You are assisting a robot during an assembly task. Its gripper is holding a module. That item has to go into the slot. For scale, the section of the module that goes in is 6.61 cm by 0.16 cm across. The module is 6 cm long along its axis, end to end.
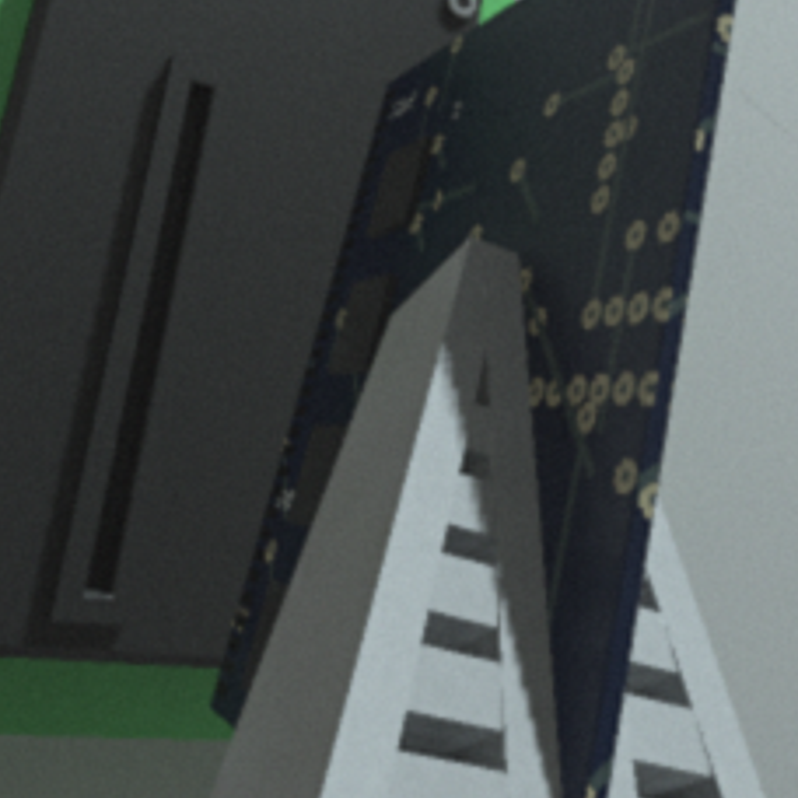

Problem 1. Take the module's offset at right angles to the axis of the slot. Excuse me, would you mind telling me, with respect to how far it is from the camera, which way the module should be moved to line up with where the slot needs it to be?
Nearer the camera
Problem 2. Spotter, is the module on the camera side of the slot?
No
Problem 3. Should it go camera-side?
Yes.
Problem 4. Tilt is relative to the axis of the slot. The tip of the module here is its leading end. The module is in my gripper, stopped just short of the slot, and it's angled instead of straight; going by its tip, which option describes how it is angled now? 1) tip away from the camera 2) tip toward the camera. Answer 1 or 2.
1
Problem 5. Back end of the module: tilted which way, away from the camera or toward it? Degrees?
Toward the camera, 2°
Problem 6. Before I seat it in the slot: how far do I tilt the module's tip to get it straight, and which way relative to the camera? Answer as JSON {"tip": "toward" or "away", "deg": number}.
{"tip": "toward", "deg": 2}
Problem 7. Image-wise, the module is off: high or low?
Low
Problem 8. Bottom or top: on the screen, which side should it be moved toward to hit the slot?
top
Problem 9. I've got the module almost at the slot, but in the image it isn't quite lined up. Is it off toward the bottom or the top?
bottom
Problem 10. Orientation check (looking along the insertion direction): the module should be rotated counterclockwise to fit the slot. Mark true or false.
True
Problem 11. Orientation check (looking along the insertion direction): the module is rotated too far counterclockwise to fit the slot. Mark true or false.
False
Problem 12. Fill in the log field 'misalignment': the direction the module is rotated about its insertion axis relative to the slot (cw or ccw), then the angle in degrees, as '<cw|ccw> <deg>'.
cw 7
